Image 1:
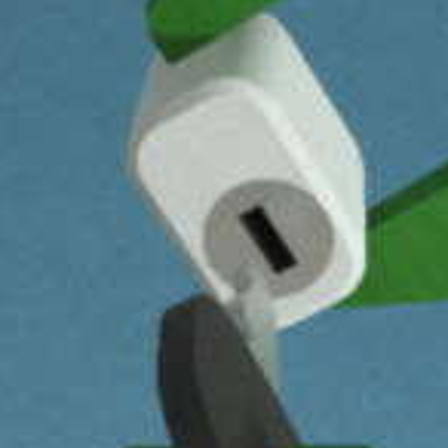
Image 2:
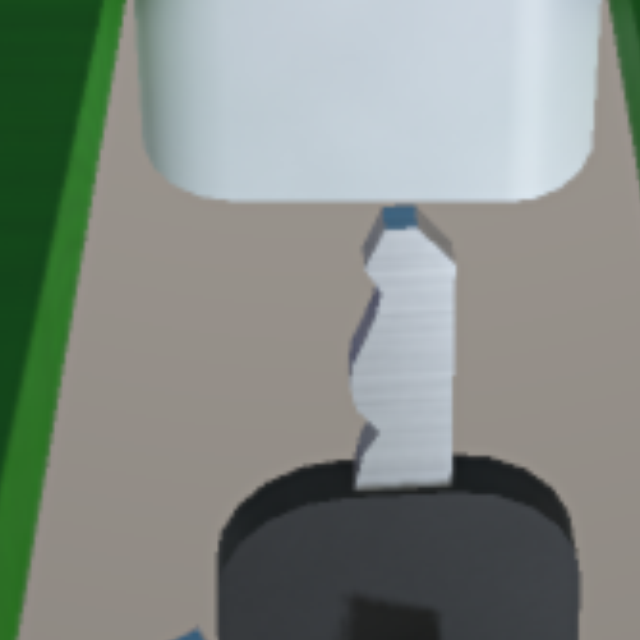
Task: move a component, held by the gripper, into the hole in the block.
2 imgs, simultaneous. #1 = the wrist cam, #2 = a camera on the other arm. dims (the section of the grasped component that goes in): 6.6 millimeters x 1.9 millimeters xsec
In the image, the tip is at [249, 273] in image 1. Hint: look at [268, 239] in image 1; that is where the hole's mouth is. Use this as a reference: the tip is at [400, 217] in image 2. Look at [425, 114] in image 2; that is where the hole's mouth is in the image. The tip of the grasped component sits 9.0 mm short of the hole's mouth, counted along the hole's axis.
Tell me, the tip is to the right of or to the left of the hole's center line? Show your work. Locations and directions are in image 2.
Tip at [400, 217], hole at [425, 114]
Gap along the axis ≈ 9.0 mm
Pushed straight in, it lands at [401, 105]
Its miss has a component of 24.9 px to the left
Scale that way ≈ 17.15 px/mm
Offset = 24.9 / 17.15 = 1.5 mm
Answer: Left
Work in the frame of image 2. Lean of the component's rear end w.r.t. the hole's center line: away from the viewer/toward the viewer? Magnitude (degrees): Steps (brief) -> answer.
Tip at [400, 217]
30 mm back along its center line: [397, 574]
If it were straight, that would be at [397, 546]
The difference has a component of 29.0 px toward the viewer
At about 14.2 px/mm, that's 29.0 / 14.2 = 2.0 mm
Its rear end leans asin(2.0 / 30) = 4° that way, so its tip points away from the viewer
Answer: 4 degrees toward
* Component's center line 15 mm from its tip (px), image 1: [250, 350]
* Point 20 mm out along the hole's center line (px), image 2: [422, 355]
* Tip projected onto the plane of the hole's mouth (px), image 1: [254, 231]
